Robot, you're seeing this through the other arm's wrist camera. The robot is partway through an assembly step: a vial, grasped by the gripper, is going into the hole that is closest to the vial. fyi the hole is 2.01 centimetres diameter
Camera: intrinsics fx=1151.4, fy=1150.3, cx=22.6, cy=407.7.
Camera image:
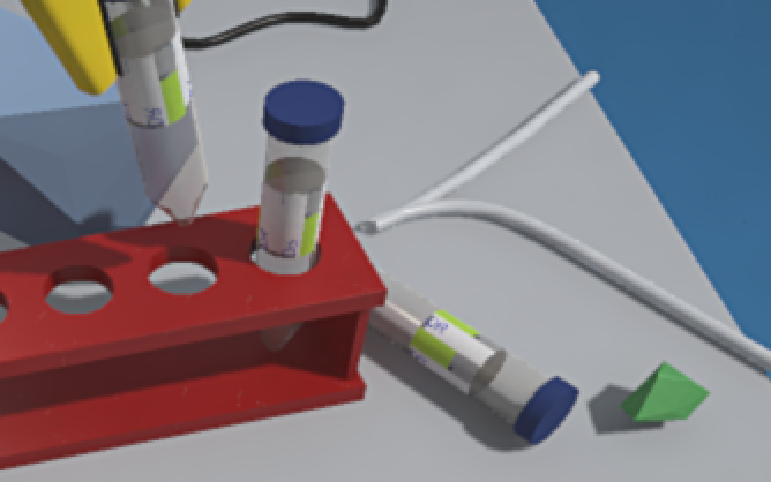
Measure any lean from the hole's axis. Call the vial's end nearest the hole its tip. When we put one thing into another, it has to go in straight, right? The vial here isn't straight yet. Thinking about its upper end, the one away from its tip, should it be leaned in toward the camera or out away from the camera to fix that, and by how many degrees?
Out away from the camera, 11 degrees.

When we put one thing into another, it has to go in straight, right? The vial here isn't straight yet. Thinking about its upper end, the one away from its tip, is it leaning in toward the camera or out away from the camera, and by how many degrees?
In toward the camera, 11 degrees.

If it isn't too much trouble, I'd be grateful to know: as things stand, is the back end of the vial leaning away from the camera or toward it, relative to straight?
Toward

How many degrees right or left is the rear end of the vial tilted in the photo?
10° left.
